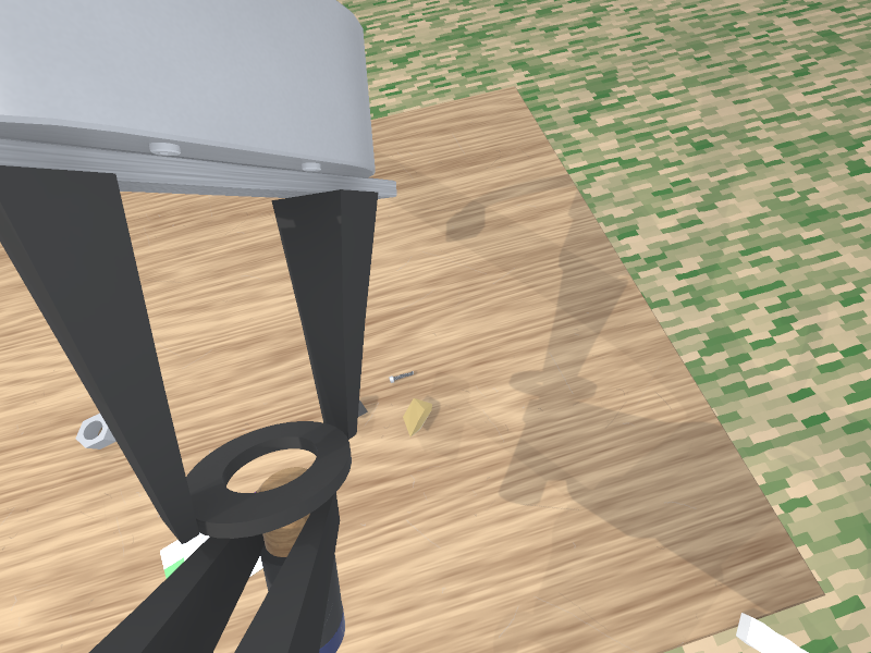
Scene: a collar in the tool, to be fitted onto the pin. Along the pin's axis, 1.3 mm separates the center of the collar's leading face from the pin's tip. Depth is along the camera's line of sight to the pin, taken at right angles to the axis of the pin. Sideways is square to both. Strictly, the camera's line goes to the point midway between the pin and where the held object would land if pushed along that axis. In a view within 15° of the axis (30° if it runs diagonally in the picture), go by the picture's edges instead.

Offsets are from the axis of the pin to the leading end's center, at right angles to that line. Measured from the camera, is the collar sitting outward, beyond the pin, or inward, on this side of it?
Outward
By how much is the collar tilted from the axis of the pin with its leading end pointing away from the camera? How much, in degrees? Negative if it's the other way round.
-1
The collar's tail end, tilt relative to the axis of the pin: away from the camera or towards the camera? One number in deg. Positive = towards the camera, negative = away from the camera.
-1
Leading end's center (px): (274, 474)
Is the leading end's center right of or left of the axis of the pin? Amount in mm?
Left, 3.3 mm
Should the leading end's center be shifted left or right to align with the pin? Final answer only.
Right
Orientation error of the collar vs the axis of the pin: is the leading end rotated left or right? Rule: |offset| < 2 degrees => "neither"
neither
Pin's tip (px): (286, 482)
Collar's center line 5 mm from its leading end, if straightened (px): (272, 462)
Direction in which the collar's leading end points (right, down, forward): [0.05, 0.96, 0.27]
